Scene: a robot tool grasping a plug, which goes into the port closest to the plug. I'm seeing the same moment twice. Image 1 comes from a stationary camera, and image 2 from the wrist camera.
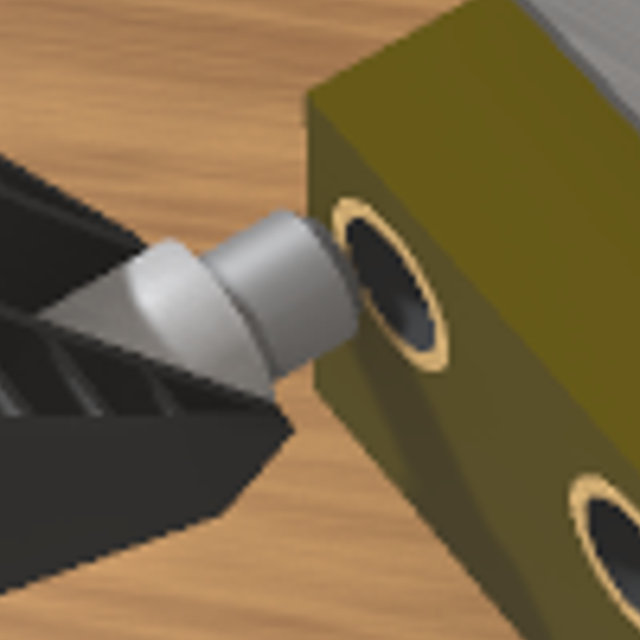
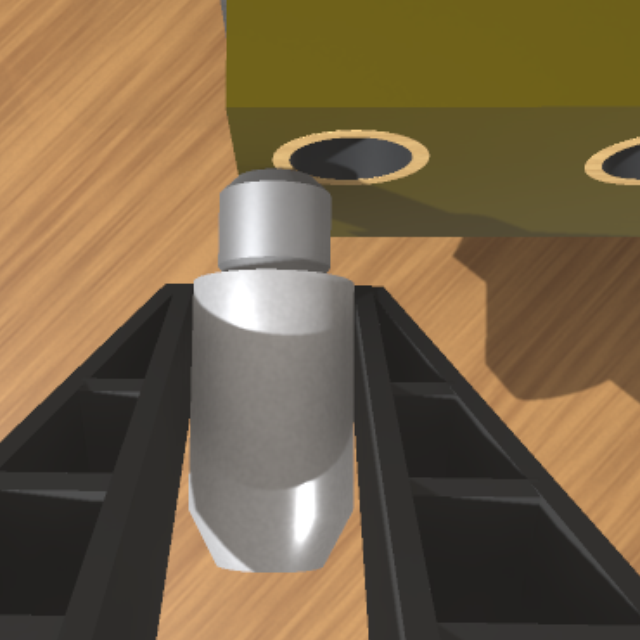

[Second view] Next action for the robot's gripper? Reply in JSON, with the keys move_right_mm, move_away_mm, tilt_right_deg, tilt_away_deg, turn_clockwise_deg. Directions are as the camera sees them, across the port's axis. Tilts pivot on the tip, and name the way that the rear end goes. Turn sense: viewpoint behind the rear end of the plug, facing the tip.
{"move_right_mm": 9.7, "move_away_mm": -6.7, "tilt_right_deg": 1, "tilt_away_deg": -2, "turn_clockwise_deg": 0}
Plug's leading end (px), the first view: [333, 262]
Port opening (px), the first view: [390, 285]
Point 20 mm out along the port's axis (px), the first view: [222, 384]
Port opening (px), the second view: [350, 159]
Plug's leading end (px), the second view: [275, 180]
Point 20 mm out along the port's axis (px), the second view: [351, 317]
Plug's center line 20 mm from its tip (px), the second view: [273, 329]
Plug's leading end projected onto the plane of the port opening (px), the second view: [275, 178]
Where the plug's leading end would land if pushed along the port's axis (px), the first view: [336, 260]
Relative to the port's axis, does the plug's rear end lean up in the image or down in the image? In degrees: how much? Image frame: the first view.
Down, 0.5 degrees
